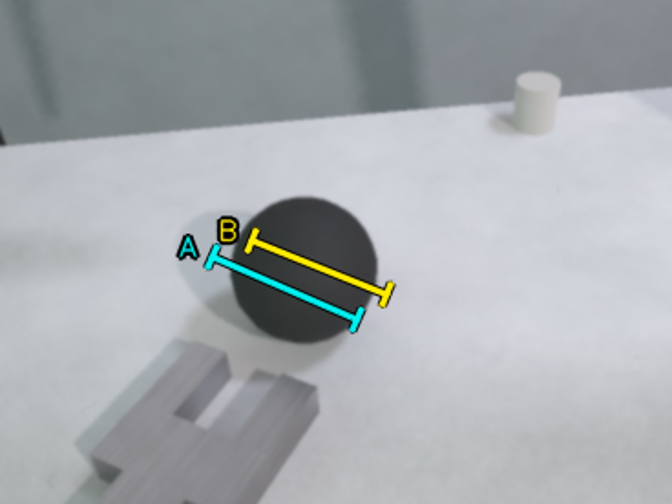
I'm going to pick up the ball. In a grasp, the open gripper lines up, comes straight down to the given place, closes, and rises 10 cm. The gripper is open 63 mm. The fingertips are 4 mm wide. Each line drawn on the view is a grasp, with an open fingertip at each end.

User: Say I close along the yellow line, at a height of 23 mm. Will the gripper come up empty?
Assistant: No.
